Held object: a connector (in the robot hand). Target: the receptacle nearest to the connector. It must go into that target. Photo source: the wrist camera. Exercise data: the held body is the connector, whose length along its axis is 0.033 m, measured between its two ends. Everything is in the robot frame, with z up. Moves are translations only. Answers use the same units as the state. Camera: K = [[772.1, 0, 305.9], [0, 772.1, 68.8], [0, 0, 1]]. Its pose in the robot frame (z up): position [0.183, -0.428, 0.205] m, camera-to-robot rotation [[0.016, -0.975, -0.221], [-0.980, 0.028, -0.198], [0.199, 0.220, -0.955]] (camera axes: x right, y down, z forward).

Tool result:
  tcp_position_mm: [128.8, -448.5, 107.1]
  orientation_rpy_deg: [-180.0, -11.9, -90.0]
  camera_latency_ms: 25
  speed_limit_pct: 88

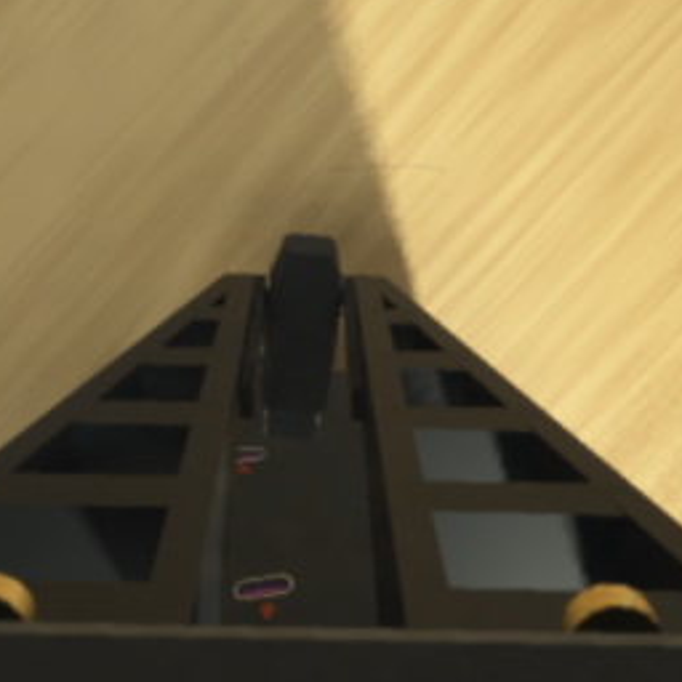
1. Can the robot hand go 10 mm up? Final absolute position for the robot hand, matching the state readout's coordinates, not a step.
[128.8, -448.5, 117.1]
